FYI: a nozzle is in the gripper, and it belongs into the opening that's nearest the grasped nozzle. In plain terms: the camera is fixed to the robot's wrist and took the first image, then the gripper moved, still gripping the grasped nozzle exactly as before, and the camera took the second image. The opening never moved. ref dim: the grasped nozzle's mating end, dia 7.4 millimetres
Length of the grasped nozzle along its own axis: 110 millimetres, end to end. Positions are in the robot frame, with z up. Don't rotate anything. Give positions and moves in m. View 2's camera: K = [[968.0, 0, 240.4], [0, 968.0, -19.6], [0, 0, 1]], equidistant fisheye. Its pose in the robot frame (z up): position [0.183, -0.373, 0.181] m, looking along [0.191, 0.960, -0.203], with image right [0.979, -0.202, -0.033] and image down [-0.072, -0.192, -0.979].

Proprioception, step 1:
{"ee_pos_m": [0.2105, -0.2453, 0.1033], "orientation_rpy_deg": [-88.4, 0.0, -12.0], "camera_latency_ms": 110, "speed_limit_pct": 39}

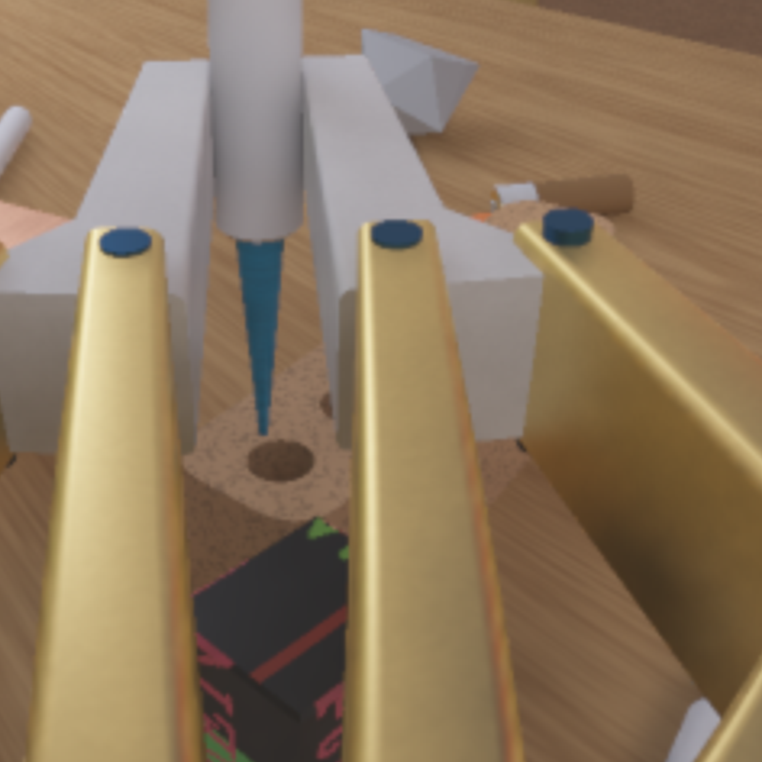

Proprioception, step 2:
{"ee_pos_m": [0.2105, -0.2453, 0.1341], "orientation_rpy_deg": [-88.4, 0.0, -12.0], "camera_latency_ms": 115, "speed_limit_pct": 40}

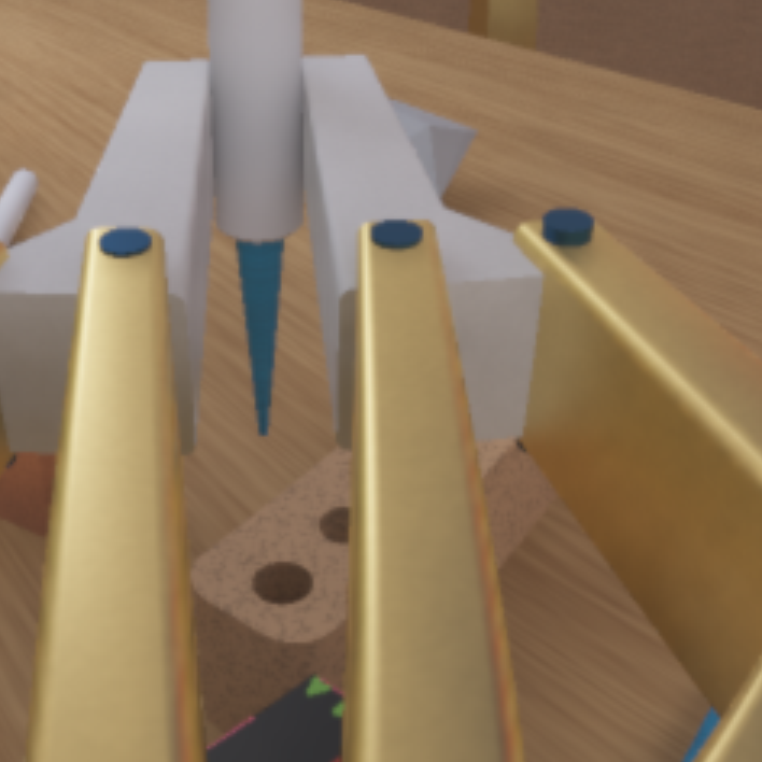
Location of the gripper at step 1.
[0.2105, -0.2453, 0.1033]
